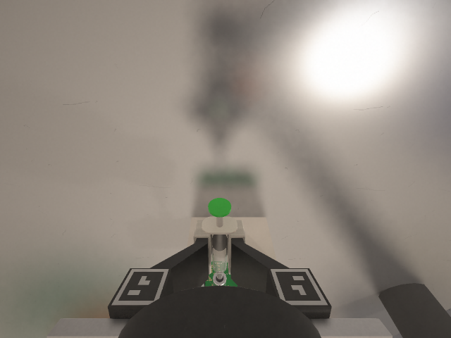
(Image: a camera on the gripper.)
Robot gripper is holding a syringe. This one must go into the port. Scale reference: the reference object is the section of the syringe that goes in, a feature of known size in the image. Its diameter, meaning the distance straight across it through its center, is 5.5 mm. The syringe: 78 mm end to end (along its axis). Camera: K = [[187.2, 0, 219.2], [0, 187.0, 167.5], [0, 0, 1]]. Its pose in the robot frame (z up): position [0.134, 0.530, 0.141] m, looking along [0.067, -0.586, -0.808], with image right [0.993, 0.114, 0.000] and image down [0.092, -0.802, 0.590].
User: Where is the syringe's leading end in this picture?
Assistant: (219, 276)

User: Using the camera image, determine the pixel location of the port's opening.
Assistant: (219, 278)

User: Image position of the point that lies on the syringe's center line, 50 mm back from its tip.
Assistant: (219, 237)

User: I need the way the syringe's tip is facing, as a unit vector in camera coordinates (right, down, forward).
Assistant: [0.00, 0.81, 0.59]

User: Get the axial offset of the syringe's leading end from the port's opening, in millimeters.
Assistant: 2.5 mm

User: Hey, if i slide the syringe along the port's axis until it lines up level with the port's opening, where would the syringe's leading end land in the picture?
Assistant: (219, 277)

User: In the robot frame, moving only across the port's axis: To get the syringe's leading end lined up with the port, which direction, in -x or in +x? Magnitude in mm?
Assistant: 0.0 mm

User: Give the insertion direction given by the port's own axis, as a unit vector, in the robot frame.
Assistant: [0.11, -0.99, 0.00]

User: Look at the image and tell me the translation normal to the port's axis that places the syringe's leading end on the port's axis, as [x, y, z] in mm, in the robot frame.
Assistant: [0.0, 0.0, 0.2]
